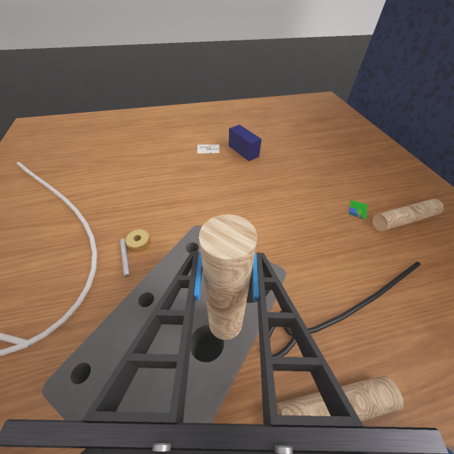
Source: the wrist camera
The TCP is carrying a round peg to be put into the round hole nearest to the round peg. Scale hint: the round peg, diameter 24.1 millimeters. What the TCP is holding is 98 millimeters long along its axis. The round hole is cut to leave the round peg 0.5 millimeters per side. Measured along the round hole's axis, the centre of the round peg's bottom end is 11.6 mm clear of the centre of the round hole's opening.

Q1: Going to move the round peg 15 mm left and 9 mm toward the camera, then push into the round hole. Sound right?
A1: No. Tilt the round peg's back end 2° toward the camera, pivoting on its tip. Then make that move, and push it straight in.
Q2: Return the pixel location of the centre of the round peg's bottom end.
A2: (225, 322)
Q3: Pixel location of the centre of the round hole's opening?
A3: (206, 342)
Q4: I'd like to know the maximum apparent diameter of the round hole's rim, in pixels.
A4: 38 px
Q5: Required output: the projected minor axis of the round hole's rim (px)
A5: 34 px
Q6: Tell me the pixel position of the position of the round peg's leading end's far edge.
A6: (223, 306)
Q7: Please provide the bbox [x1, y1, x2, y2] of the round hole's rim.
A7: [189, 325, 224, 362]
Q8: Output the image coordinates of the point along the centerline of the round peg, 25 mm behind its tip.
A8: (226, 307)
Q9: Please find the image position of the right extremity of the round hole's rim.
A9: (224, 340)
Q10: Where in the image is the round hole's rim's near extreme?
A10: (208, 362)
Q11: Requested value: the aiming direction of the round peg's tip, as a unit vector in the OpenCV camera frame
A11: [-0.02, 0.67, 0.74]
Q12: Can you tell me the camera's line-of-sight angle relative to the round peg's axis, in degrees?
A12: 20°
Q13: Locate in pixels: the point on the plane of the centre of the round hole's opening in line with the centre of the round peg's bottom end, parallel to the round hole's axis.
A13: (225, 327)
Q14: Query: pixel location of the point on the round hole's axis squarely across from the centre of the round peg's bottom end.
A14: (206, 338)
